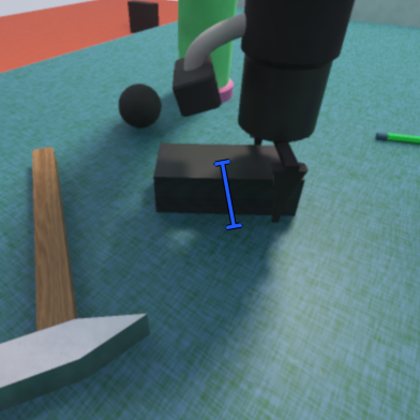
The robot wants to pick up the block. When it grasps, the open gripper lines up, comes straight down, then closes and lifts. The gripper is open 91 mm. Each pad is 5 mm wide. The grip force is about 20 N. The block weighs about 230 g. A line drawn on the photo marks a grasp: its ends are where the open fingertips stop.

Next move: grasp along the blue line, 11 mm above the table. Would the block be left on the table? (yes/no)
no
